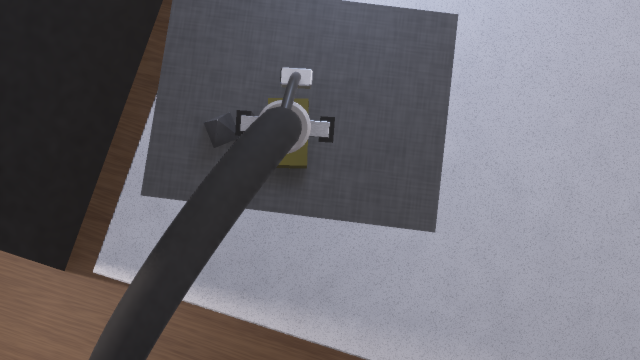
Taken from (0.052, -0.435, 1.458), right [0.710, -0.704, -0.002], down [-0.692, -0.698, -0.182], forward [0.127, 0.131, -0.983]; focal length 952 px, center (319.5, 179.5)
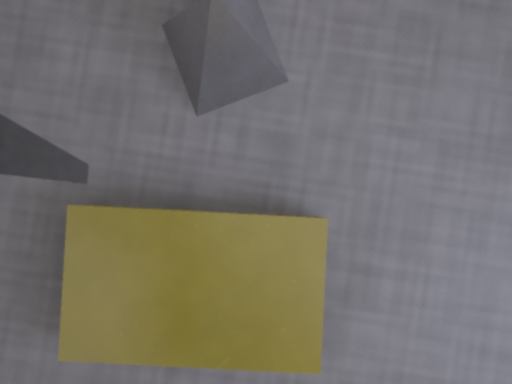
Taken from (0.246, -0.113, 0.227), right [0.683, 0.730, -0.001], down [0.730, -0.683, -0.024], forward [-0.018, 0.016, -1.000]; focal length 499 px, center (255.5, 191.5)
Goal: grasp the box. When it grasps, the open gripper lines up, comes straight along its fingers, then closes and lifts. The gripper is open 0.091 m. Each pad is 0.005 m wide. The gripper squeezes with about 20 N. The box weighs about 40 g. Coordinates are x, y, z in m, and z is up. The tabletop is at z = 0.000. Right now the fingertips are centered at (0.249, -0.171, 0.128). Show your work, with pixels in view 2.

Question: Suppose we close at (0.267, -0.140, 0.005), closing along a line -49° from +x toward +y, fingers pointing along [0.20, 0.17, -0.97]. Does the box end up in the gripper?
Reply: Open fingertips: (232, 383) and (254, 178)
Their height above the table: 0.005 m
Way in: clear.
The fingers overlap it by 0.020 m from their tips.
Width at the pads: 0.063 m
Once gripped, the pads press on it head-on.
Weight: about 40 g
Center of mass: (196, 284)
The pads can hold that.
Answer: Yes.
